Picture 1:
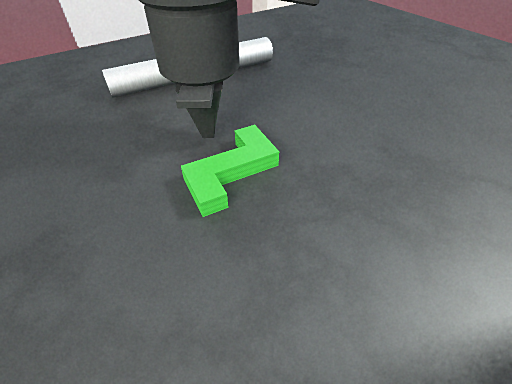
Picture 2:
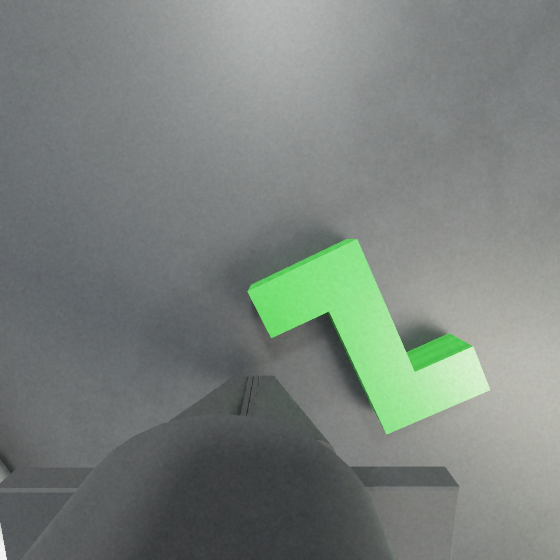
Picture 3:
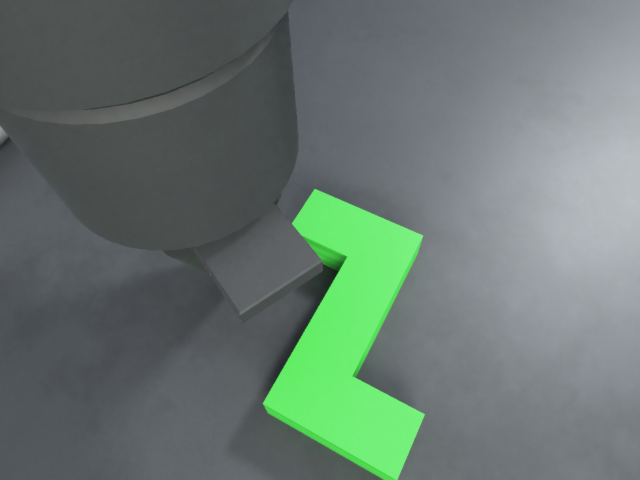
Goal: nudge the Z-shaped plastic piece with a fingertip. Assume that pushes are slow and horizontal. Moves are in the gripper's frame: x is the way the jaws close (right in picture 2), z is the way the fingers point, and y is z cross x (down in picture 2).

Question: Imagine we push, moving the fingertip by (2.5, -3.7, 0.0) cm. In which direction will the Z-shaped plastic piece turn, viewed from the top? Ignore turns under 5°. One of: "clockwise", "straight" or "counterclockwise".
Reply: clockwise

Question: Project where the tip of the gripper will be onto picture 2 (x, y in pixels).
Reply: (315, 300)

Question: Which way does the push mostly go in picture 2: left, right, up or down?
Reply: up

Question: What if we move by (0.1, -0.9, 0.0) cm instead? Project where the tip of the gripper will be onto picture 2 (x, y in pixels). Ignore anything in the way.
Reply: (255, 366)

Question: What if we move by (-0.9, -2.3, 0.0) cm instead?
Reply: (231, 334)

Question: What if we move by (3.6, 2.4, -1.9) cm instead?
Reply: (350, 476)

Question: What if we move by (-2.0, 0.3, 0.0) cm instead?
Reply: (205, 393)

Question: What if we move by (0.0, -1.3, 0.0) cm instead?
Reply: (253, 358)

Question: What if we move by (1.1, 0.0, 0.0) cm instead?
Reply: (281, 386)

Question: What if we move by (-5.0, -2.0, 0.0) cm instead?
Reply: (128, 341)
